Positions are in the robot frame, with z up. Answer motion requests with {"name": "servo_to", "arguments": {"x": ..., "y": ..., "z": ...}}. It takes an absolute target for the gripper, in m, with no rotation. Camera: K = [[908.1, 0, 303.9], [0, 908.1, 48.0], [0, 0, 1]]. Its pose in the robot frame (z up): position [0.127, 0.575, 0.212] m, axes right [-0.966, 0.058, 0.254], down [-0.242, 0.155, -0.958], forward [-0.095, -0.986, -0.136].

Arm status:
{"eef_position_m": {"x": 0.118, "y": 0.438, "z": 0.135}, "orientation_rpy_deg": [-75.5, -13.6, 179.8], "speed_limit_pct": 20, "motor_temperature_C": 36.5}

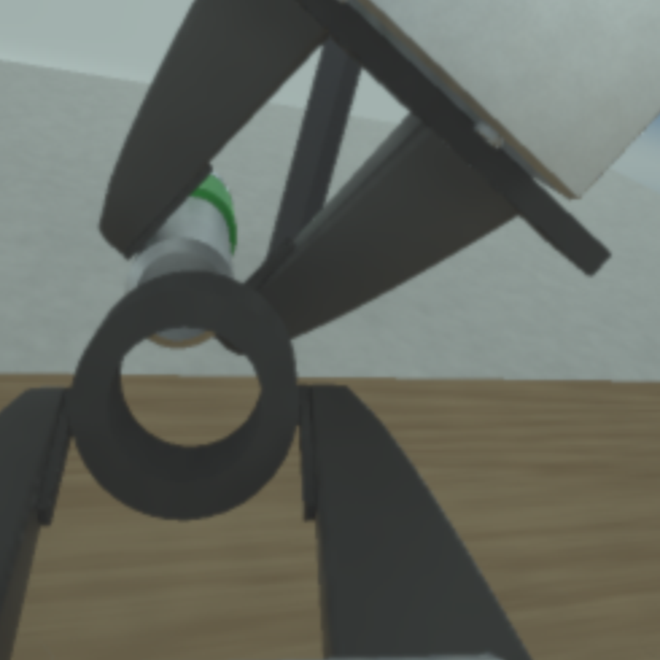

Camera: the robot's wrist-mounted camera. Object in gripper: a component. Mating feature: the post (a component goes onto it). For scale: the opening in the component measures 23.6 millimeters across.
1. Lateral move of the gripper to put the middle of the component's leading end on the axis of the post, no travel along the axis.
{"name": "servo_to", "arguments": {"x": 0.123, "y": 0.436, "z": 0.147}}
